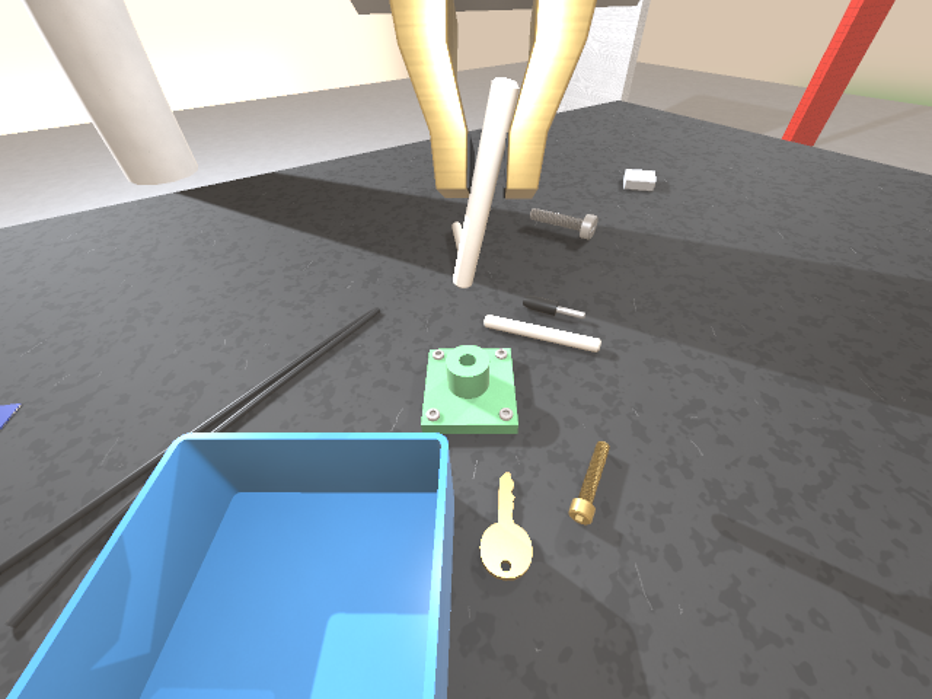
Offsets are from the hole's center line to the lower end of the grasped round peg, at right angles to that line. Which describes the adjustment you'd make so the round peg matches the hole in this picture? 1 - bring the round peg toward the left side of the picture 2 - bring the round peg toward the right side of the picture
2

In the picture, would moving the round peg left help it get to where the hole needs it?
No

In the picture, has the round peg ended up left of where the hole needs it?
Yes

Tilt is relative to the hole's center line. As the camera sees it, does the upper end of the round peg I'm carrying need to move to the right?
No

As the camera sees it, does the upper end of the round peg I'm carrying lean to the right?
Yes
